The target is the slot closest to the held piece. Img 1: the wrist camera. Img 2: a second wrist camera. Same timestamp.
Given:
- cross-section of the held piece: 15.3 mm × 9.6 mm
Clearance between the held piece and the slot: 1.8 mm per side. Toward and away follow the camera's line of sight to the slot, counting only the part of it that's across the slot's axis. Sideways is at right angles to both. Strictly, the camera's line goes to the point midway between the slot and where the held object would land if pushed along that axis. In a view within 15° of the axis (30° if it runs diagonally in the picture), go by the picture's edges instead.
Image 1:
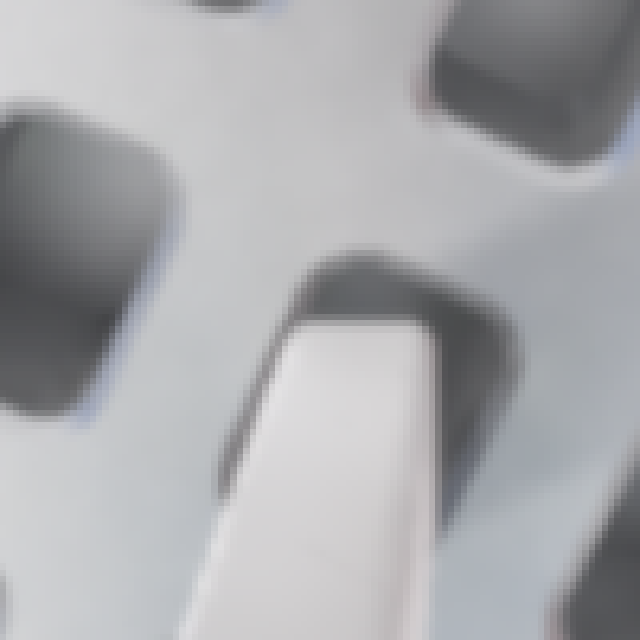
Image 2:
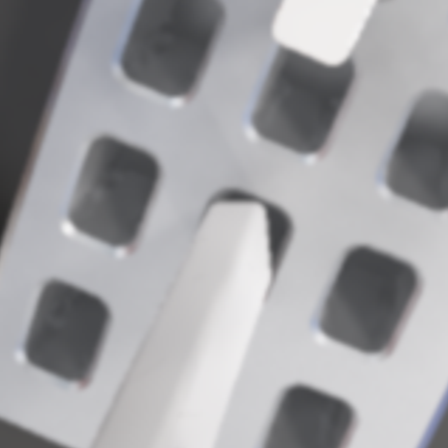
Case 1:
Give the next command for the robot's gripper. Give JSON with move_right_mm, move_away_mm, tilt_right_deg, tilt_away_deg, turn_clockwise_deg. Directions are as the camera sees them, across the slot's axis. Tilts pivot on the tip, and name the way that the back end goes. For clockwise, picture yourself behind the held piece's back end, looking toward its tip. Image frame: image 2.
{"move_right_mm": 0.1, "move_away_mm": 1.2, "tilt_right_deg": -1, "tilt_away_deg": -1, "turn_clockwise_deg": 25}
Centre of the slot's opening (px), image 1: [368, 419]
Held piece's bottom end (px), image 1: [360, 437]
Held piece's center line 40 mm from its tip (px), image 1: [325, 613]
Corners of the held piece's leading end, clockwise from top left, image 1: [284, 322], [435, 322], [434, 551], [287, 551]
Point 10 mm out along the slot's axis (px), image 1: [364, 459]
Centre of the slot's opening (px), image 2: [237, 250]
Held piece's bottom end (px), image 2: [239, 244]
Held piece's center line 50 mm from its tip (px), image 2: [176, 395]
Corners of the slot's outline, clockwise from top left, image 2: [220, 187], [293, 218], [254, 311], [184, 281]
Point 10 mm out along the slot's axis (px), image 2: [225, 273]
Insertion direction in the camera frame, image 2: [-0.01, -0.37, 0.93]
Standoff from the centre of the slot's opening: 0 mm
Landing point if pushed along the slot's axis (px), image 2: [240, 244]
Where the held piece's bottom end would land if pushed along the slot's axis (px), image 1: [360, 436]
